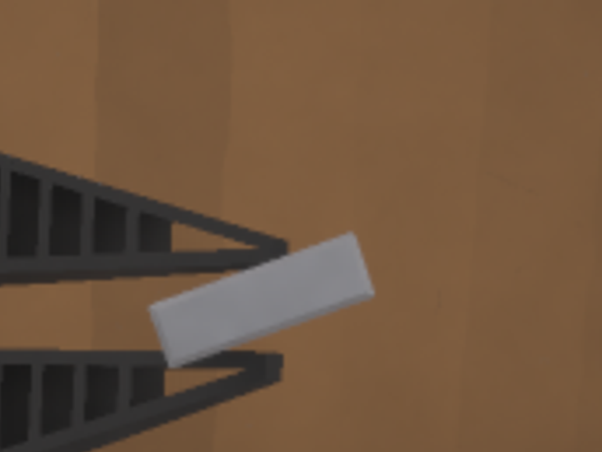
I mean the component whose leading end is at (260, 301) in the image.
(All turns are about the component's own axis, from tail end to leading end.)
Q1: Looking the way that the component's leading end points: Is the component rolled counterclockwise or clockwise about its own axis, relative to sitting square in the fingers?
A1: clockwise
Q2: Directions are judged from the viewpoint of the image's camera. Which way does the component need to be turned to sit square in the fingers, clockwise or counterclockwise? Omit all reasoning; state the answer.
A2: clockwise
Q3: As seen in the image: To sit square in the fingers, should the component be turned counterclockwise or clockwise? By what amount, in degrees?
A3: clockwise, 22°
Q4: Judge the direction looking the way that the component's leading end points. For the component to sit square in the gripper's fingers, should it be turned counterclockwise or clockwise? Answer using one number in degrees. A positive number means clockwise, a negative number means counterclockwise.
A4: -22
